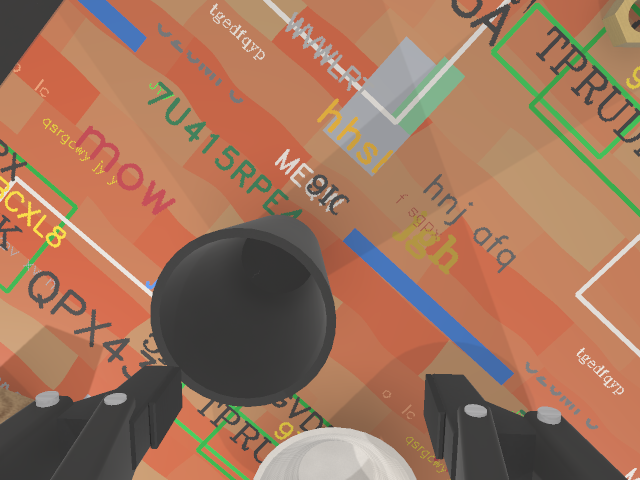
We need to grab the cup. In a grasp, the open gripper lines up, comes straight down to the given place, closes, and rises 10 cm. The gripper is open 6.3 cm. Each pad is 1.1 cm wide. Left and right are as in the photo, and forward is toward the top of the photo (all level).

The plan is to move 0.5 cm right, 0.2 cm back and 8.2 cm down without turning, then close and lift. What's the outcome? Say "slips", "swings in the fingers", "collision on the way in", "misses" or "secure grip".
secure grip

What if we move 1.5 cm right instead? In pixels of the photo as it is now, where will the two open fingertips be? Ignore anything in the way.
[238, 388] and [483, 395]

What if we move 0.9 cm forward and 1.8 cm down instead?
[199, 330] and [415, 335]

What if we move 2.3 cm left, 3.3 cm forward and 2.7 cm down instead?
[129, 244] and [337, 248]
